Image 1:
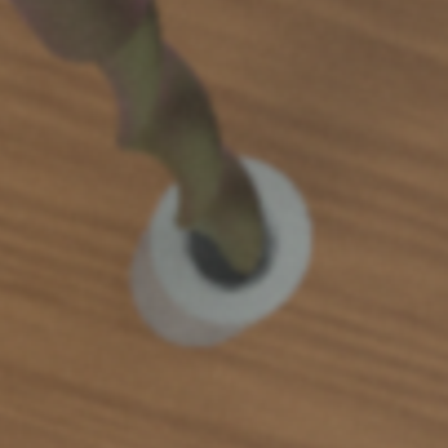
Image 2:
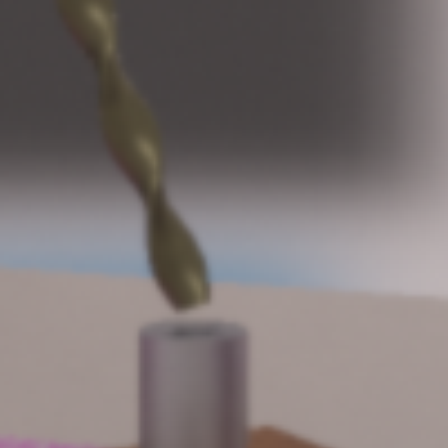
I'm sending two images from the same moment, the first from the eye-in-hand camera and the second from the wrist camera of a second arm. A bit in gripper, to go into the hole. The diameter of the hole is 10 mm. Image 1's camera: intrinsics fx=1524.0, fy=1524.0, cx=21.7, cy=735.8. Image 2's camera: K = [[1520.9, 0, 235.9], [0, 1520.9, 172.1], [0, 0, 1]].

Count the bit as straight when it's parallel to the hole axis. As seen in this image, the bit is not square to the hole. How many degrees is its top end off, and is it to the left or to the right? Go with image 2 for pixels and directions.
20 degrees, to the left
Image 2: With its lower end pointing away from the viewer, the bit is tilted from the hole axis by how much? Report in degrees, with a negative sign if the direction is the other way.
-7
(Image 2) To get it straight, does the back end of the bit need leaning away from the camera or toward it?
Toward the camera
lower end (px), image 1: (234, 236)
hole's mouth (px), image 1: (230, 241)
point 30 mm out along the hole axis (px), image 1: (272, 195)
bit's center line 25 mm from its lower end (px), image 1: (186, 159)
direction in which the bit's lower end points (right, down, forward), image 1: [0.32, -0.01, 0.95]
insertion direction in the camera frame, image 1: [0.00, -0.17, 0.99]
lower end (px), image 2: (193, 307)
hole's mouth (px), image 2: (193, 329)
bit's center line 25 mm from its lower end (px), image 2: (144, 169)
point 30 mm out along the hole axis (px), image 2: (194, 154)
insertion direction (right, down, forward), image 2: [-0.01, 1.00, 0.08]
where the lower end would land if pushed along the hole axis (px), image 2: (193, 329)
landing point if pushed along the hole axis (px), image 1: (230, 240)
